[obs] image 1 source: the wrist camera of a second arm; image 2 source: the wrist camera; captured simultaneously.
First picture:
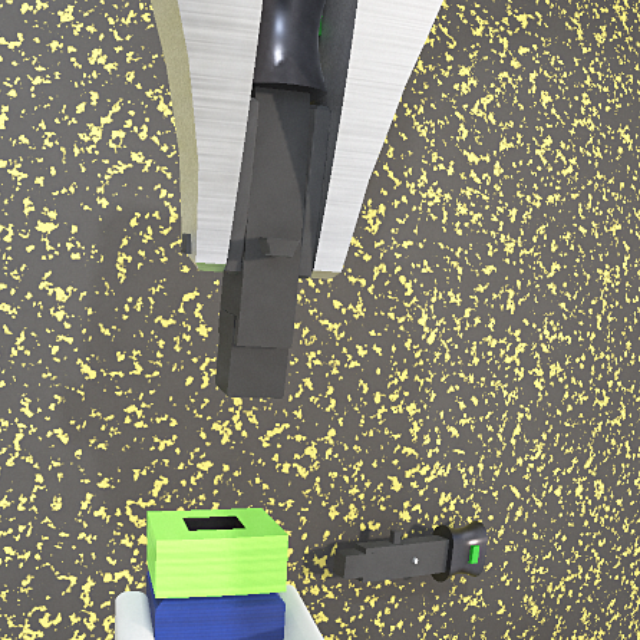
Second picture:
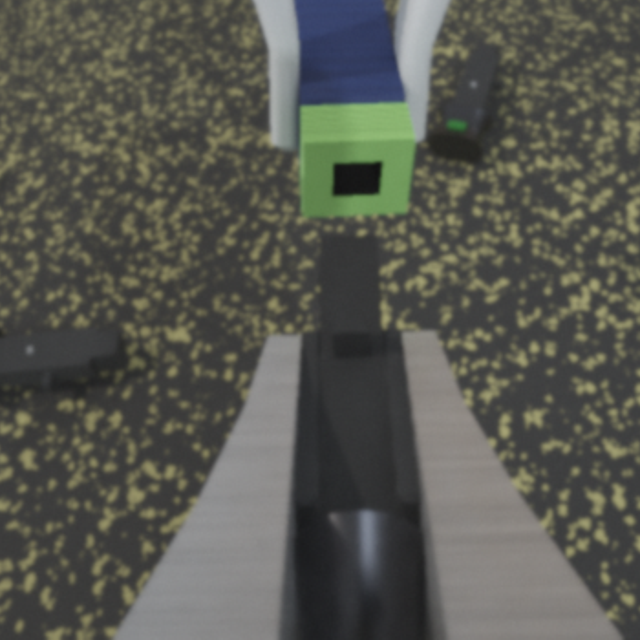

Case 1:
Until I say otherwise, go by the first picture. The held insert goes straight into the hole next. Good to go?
Not yet. Swing the held insert's rear end 6 deg left and 8 deg to the far side, pivoting on its tip. Roll it 3 deg clockwise, as seen from its rear end. Shift the held insert 4.0 mm left and 5.0 mm to the far side. Then guide it straight in.

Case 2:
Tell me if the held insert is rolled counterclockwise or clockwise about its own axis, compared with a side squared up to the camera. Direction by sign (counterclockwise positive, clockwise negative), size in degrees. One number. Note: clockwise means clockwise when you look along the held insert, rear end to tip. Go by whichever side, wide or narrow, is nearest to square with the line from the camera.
16
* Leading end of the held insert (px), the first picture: (248, 391)
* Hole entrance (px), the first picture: (213, 523)
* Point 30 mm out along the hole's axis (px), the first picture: (213, 278)
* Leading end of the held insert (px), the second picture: (348, 255)
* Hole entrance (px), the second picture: (357, 179)
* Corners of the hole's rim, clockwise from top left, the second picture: (333, 162), (383, 161), (380, 194), (331, 196)
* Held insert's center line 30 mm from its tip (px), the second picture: (358, 528)
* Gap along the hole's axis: 16.6 mm
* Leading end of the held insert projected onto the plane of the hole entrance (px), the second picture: (336, 151)
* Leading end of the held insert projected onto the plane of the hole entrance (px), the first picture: (246, 533)

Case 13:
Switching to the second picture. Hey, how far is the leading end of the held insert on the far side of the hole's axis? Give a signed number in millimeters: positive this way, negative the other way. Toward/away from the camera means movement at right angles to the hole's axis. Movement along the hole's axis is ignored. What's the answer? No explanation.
-6.0

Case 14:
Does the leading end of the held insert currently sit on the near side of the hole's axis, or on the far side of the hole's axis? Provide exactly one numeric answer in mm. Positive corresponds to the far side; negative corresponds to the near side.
-6.0
